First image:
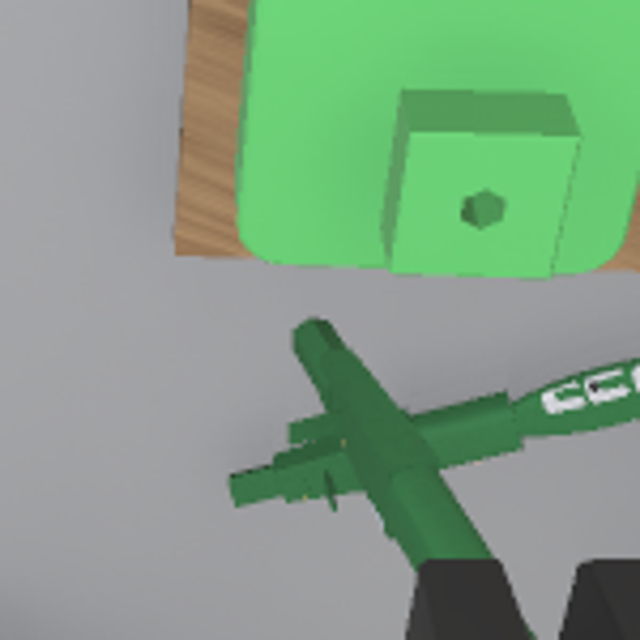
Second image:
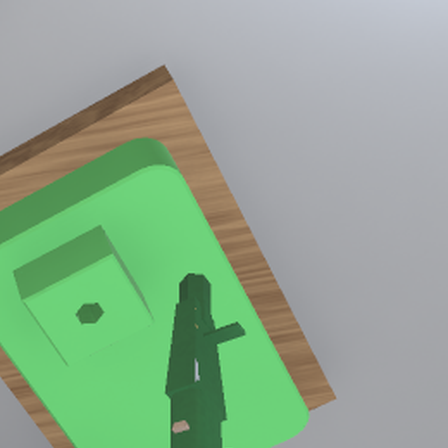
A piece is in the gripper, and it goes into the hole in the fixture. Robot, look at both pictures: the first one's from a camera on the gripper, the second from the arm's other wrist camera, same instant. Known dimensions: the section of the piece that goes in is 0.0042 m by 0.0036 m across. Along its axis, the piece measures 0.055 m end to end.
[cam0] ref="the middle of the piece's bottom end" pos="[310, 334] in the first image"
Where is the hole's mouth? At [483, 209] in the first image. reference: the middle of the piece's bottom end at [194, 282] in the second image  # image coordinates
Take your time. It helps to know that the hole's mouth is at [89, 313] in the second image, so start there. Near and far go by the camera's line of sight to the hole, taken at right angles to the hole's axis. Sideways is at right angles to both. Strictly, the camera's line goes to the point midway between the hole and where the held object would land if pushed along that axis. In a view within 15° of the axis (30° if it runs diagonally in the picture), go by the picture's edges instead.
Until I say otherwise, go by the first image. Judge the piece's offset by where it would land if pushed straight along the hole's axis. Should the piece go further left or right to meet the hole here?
right
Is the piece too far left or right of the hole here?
left
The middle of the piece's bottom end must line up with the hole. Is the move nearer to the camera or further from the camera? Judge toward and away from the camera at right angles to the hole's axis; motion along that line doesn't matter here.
nearer
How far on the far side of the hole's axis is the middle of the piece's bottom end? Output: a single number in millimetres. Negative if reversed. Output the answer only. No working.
1.6
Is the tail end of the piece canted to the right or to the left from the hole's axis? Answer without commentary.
right
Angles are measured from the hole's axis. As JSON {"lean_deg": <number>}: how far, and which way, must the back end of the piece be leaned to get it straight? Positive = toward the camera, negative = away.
{"lean_deg": 5}
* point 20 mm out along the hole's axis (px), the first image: [520, 344]
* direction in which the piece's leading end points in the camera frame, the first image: [-0.24, -0.57, 0.79]
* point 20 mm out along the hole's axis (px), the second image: [122, 402]
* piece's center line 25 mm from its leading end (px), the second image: [196, 425]
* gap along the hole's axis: 11.6 mm
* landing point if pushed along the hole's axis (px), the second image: [171, 235]
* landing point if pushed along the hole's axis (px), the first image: [300, 258]
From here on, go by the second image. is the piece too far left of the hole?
no
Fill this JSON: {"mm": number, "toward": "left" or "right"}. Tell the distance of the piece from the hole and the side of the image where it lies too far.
{"mm": 15.3, "toward": "right"}
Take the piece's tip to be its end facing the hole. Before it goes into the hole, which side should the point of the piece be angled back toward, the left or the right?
It should be angled back toward the left.
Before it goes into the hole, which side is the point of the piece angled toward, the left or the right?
It's angled toward the right.
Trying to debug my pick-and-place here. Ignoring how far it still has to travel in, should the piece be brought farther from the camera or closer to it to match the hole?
Farther
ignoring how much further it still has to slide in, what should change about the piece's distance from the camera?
make it farther
